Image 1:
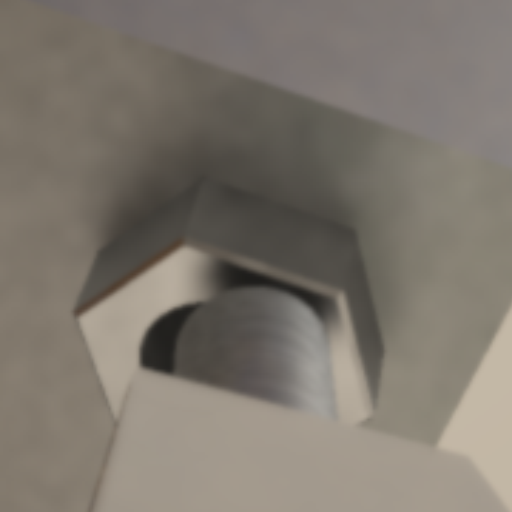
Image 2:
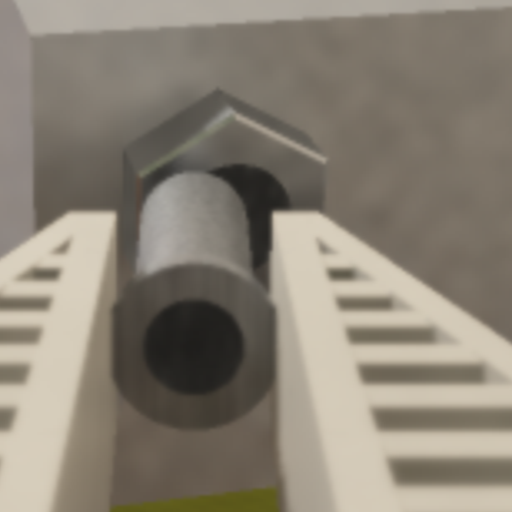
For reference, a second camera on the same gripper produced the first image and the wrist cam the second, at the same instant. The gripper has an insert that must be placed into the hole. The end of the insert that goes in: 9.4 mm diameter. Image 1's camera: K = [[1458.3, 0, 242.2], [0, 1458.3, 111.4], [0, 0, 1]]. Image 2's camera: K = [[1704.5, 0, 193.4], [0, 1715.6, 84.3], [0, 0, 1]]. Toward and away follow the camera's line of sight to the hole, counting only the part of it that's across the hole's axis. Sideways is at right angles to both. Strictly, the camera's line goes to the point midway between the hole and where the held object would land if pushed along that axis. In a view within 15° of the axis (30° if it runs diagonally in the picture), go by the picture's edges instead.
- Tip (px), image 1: (253, 355)
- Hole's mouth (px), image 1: (222, 368)
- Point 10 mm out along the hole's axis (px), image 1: (190, 485)
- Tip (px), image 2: (193, 223)
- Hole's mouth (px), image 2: (233, 220)
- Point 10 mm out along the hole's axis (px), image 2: (262, 267)
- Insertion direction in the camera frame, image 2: [-0.23, -0.32, 0.92]
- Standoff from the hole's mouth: 2.6 mm
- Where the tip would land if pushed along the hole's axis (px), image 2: (187, 212)
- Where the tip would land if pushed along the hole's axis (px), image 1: (260, 327)
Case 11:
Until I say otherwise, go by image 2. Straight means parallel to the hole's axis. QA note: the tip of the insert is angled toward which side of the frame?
Right
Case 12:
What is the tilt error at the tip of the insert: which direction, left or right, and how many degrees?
Right, 8°
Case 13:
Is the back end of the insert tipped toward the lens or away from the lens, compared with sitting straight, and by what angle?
Toward the lens, 12°
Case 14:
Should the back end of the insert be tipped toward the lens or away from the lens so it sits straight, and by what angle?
Away from the lens, 12°
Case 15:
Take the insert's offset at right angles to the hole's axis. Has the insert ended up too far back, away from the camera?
No
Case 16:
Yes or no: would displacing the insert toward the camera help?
No
